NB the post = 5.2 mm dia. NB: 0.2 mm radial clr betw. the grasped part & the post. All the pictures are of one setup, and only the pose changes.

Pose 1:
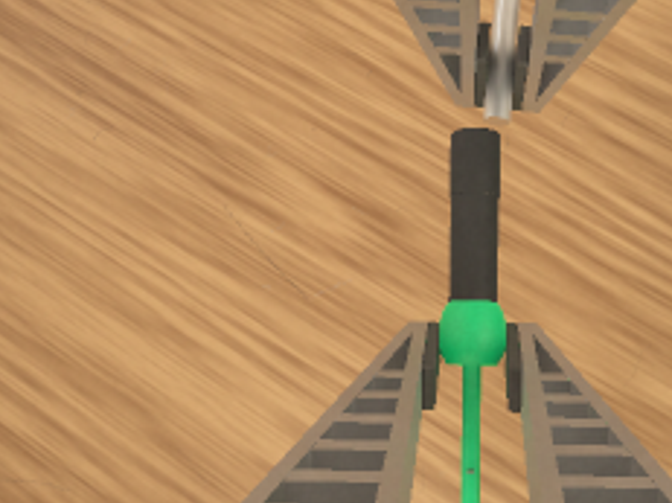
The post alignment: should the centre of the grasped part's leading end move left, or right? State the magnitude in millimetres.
3.7 mm right
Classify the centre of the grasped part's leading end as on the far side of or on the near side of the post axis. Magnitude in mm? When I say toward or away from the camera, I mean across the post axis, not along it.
0.3 mm to the near side
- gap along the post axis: 3.1 mm

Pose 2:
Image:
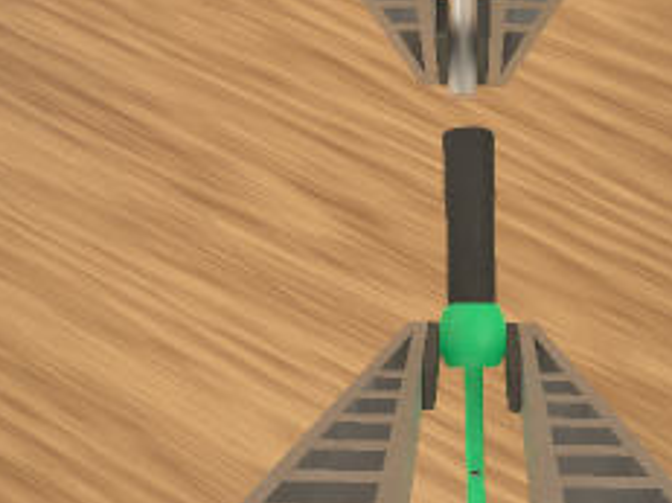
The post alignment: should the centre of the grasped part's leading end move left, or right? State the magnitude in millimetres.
1.2 mm left
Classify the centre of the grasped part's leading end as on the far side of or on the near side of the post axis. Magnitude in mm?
0.7 mm to the far side
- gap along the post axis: 6.8 mm

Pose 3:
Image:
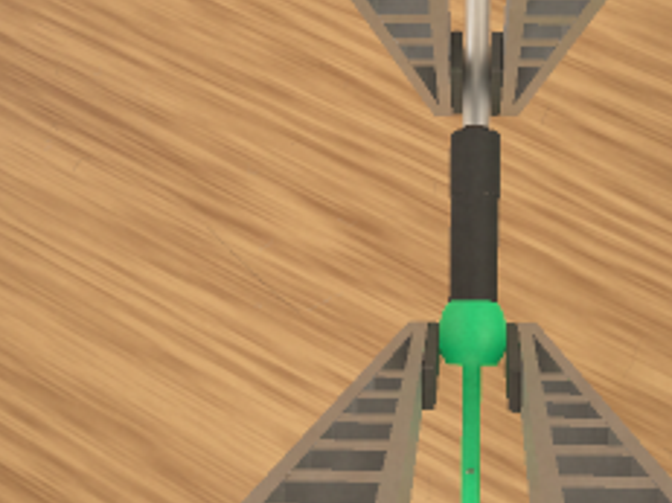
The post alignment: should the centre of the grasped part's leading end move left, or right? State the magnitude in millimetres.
0.0 mm
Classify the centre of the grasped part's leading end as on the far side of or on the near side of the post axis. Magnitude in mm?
0.0 mm
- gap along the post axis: 1.2 mm
